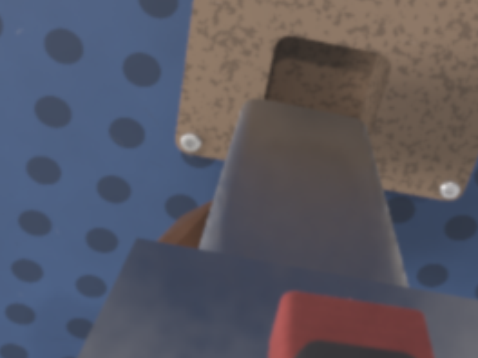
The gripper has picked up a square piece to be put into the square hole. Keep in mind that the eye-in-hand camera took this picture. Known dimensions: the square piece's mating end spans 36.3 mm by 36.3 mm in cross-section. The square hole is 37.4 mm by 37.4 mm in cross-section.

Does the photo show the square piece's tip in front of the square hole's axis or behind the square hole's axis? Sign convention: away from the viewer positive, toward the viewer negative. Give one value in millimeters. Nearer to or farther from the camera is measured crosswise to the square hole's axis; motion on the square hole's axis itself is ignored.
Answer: 9
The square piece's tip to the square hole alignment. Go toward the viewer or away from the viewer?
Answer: toward
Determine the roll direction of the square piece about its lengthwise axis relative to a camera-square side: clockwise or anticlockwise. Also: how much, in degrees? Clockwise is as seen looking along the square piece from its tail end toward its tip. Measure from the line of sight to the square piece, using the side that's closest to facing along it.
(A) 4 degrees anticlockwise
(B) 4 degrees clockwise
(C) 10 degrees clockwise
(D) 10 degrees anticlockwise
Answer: C
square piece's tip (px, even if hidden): (294, 163)
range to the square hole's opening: 18.4 cm
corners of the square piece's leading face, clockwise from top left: (247, 98), (365, 122), (338, 224), (227, 203)
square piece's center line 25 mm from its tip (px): (292, 208)
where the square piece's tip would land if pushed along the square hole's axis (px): (296, 120)
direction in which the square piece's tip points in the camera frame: [0.00, -0.32, 0.95]
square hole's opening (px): (323, 97)
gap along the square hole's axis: 25 mm
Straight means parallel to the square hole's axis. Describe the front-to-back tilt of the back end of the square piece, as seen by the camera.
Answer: Leaning toward the camera
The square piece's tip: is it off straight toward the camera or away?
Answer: Away, by 8°.
